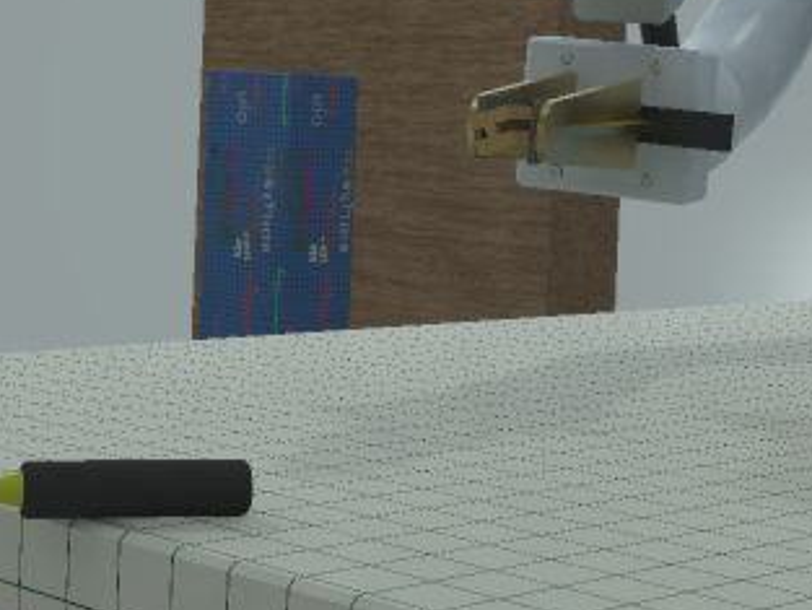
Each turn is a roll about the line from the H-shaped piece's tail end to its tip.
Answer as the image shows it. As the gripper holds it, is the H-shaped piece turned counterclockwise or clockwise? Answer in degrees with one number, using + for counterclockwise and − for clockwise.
21
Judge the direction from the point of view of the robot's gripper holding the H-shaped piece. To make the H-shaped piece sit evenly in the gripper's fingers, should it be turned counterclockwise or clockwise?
counterclockwise
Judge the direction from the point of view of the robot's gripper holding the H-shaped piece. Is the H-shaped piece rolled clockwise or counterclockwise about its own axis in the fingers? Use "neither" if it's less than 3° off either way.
clockwise
